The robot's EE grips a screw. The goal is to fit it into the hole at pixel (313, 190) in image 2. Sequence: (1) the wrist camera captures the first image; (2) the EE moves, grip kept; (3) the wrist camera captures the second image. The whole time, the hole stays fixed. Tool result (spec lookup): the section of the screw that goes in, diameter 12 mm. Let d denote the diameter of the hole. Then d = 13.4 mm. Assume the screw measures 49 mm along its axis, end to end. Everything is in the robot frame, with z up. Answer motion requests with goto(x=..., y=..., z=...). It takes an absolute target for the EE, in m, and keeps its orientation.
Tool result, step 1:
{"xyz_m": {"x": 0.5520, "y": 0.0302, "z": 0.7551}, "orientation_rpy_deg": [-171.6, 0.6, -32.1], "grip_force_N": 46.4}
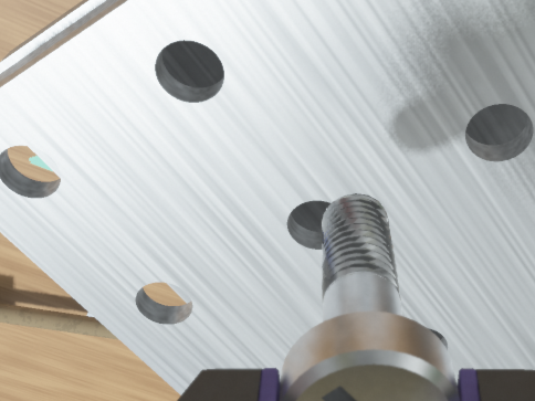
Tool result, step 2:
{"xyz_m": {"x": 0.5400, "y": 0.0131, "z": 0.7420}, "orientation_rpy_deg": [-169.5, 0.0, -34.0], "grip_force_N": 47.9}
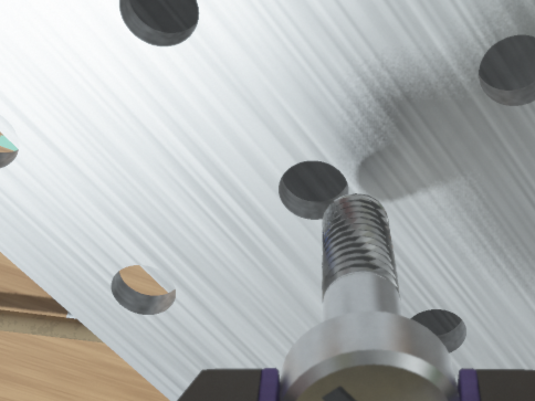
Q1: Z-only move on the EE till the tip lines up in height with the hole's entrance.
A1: goto(x=0.5400, y=0.0131, z=0.7302)
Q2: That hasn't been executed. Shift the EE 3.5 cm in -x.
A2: goto(x=0.5050, y=0.0131, z=0.7420)
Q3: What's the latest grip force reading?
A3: 47.9 N
